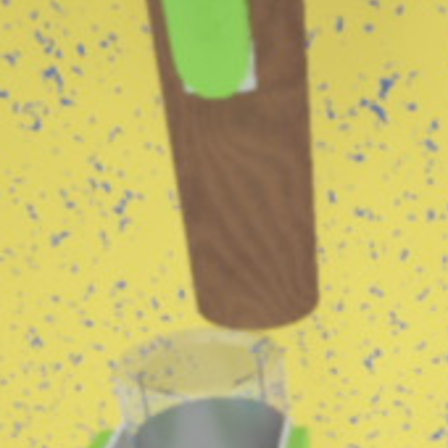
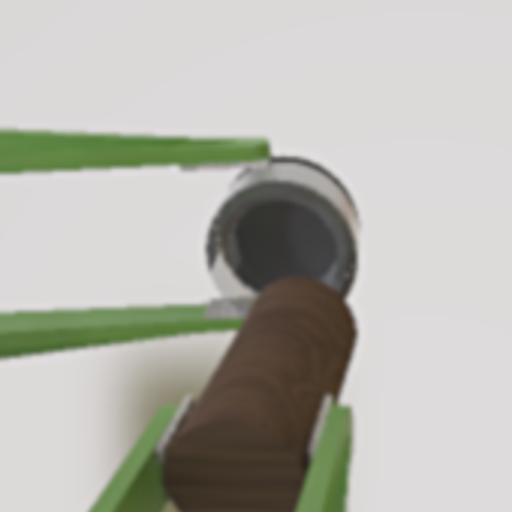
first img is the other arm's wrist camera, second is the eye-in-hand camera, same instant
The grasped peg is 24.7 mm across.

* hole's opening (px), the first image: x=198, y=358
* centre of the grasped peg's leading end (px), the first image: x=258, y=300
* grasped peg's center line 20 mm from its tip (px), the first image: x=247, y=199
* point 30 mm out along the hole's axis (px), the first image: x=172, y=204
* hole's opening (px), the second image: x=282, y=259
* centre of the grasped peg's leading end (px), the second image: x=303, y=329
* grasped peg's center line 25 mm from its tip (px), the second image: x=281, y=380
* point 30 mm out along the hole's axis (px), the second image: x=269, y=307
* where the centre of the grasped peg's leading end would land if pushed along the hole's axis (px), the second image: x=306, y=312
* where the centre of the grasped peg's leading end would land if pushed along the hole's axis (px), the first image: x=263, y=348
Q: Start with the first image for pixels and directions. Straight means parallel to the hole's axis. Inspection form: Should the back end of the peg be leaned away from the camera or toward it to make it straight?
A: The back end should be leaned 7° away from the camera.
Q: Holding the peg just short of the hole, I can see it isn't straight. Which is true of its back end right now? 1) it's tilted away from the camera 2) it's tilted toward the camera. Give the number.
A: 2
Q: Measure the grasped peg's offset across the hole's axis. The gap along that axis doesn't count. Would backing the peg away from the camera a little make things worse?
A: Yes
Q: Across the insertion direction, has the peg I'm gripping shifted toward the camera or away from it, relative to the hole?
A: It has shifted away from the camera.
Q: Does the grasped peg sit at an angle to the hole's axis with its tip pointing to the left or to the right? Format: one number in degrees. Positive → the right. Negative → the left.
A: 0
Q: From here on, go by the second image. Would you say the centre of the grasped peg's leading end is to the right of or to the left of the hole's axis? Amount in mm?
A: 8.0 mm right
